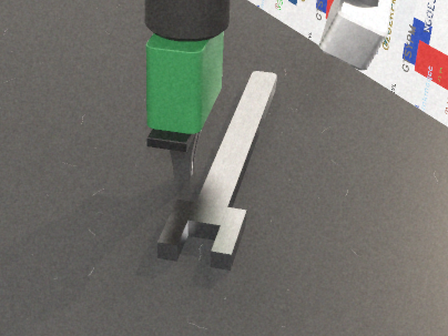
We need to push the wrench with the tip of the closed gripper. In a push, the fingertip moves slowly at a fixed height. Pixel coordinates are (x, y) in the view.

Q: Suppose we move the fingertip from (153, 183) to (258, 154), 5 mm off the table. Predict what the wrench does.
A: It slides along with almost no turn.
